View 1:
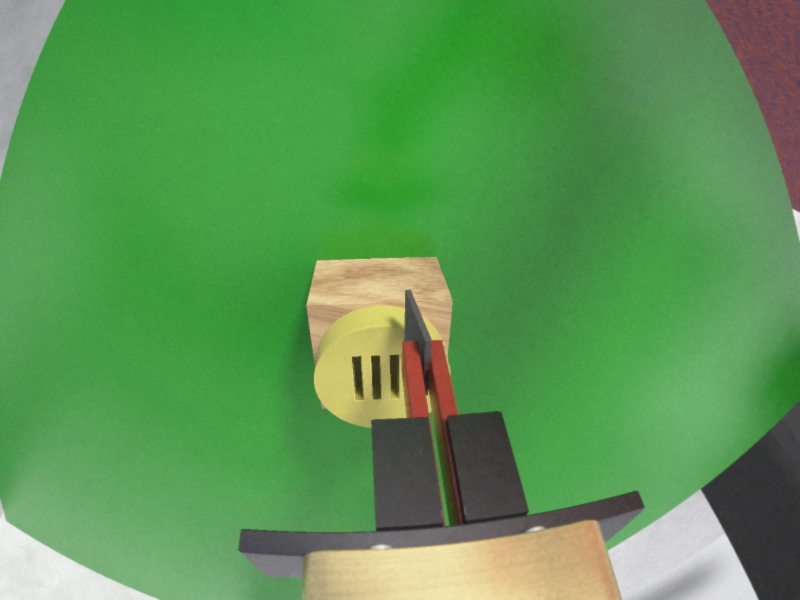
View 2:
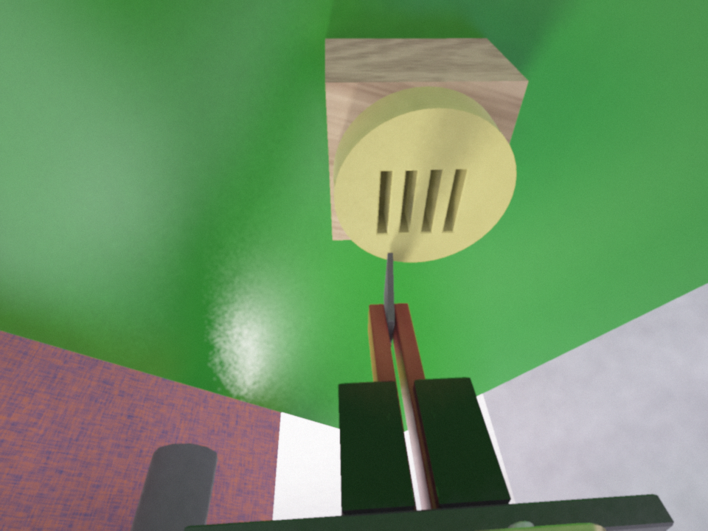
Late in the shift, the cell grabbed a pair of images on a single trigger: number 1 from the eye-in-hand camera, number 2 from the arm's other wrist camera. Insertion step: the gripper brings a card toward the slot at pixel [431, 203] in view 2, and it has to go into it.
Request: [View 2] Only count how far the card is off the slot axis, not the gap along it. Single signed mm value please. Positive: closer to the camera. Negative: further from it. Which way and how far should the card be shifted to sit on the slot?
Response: 28.4

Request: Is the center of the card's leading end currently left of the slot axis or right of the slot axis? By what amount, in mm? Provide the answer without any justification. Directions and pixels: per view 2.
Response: 20.9 mm left

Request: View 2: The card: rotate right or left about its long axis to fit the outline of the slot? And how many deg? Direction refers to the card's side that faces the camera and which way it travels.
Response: 0°

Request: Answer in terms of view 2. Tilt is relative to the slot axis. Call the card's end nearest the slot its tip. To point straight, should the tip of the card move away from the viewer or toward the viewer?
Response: toward

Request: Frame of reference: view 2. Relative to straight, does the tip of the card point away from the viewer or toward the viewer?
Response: away

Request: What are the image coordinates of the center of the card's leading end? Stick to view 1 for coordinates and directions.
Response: (407,316)

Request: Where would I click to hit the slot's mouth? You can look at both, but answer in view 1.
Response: (376,379)

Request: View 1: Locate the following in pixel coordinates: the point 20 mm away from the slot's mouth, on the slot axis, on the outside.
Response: (377,412)

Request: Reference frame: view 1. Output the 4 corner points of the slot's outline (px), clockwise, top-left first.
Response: (370,356), (380,356), (381,399), (372,400)

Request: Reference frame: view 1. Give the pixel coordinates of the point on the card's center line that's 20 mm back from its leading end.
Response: (418,347)

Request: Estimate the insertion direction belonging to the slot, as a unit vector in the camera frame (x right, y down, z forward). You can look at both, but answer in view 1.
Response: [-0.07, -0.52, 0.85]

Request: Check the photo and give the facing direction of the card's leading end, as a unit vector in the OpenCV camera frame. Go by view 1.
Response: [-0.17, -0.51, 0.84]

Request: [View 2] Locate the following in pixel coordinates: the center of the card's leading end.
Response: (388,274)

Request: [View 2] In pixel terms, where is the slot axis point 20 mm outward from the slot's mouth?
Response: (443,242)

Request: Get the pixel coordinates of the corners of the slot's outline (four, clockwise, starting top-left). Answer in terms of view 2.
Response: (431,170), (442,170), (431,232), (421,232)

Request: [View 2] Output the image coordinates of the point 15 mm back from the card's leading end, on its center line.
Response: (388,303)

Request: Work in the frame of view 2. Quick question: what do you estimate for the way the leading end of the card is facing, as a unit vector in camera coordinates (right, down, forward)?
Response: [0.04, -0.70, 0.71]

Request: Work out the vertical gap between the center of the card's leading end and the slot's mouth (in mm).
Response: 1.2

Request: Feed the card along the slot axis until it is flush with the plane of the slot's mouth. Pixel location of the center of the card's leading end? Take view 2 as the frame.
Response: (387,272)

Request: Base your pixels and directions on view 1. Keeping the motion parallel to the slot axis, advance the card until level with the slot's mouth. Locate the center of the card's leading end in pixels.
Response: (406,314)

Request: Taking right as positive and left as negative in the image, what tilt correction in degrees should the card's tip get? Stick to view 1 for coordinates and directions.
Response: 6°

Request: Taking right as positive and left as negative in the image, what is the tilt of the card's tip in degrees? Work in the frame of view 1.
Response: -6°
